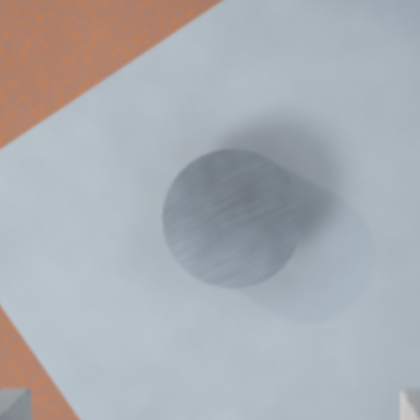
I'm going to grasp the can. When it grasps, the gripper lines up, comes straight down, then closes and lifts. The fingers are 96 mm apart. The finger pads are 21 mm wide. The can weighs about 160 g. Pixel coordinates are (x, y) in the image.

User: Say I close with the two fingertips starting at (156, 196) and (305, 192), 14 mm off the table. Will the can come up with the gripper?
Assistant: Yes.
